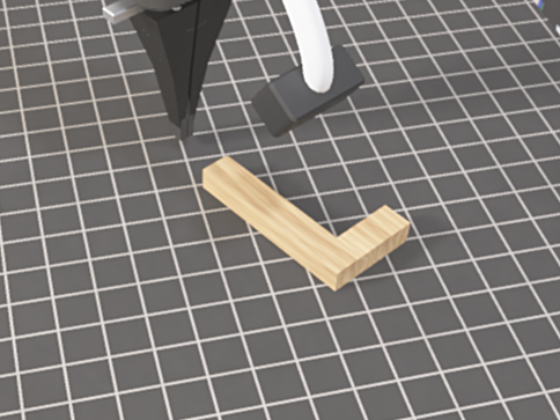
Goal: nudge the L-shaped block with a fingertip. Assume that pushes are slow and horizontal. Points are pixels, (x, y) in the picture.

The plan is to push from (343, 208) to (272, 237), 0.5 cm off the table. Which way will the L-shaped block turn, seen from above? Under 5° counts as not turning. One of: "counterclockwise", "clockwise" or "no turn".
no turn
